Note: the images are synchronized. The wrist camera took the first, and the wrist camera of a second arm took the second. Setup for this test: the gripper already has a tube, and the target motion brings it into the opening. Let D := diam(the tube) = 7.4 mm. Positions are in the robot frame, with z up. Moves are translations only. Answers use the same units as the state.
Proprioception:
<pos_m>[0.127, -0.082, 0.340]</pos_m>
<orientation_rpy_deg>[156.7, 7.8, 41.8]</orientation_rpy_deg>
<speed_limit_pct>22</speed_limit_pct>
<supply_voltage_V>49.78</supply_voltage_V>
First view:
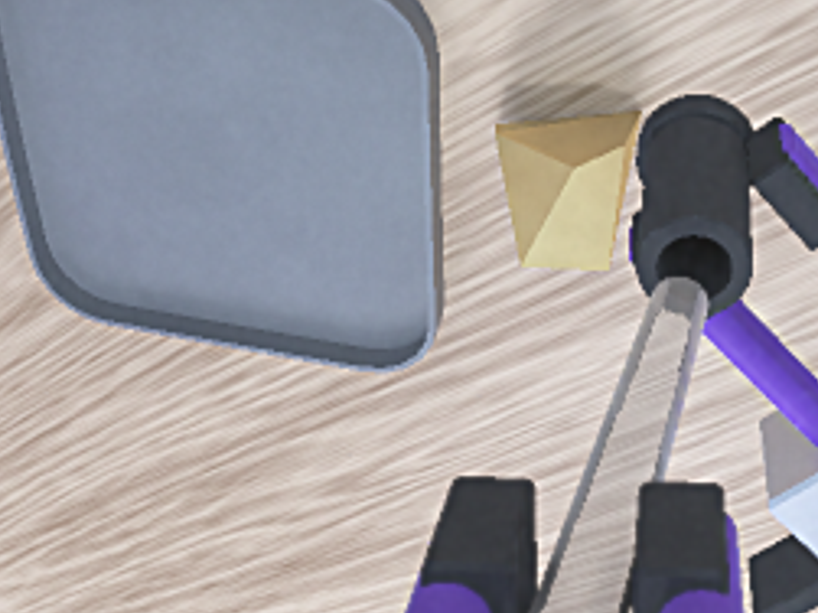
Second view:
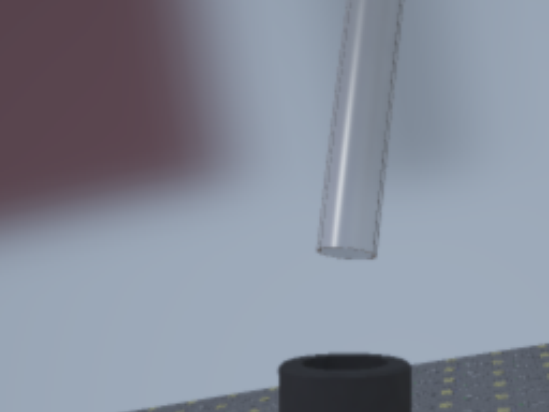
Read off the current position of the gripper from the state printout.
[0.127, -0.082, 0.340]
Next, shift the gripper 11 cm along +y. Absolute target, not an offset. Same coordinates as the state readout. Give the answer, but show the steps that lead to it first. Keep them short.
Now at [0.127, -0.082, 0.340]
Move by [0.000, 0.110, 0.000]
x: 0.127 + 0.000 = 0.127
y: -0.082 + 0.110 = 0.028
z: 0.340 + 0.000 = 0.340
=> [0.127, 0.028, 0.340]
